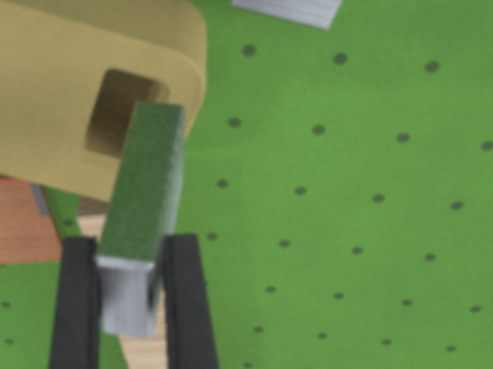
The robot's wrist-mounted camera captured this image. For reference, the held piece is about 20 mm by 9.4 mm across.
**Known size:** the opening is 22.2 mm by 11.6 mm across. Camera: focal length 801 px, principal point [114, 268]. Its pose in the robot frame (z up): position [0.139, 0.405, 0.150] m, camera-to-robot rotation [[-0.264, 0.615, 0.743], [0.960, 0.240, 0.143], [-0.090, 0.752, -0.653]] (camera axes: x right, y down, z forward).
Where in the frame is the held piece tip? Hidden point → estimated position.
[160, 140]
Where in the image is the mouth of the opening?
[118, 123]
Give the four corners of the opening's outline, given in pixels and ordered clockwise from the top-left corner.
[105, 72], [162, 88], [130, 168], [79, 154]
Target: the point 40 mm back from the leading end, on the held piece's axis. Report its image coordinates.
[124, 302]
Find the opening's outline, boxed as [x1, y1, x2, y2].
[79, 72, 162, 168]
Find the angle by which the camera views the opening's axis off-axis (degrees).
39.0°
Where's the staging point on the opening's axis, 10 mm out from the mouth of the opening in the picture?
[114, 155]
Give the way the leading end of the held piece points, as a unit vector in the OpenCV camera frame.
[0.18, -0.76, 0.62]
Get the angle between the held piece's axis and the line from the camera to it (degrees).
41.9°
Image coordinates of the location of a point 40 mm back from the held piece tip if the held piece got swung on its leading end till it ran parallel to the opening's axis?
[147, 300]
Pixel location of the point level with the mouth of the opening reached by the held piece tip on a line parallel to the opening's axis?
[162, 112]
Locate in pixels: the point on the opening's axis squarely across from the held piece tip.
[115, 150]
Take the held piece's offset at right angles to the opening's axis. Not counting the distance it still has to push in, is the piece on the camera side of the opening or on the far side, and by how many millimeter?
On the camera side, 3.8 mm.
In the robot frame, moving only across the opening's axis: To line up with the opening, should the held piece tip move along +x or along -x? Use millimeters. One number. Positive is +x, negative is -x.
5.5
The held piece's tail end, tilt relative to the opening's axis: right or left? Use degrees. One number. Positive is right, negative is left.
-5.2
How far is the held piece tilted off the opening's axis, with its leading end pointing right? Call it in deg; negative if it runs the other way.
5.2
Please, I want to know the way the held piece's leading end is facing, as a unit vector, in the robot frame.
[-0.05, 0.08, -1.00]
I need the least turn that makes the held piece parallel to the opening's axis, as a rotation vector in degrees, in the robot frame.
[-5, -3, 0]
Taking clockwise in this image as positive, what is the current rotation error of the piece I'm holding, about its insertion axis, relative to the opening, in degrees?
-17.2°
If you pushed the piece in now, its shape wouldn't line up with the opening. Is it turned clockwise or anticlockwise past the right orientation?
It's turned anticlockwise past it.
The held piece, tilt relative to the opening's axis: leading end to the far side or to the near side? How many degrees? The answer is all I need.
Near side, 1.9°
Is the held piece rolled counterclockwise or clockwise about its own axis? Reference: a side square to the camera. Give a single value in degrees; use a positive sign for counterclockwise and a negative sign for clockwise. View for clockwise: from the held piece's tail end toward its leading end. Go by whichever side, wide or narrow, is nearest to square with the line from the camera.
8.9
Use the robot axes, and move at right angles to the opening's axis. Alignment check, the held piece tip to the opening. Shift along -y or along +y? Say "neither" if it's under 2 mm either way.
-y
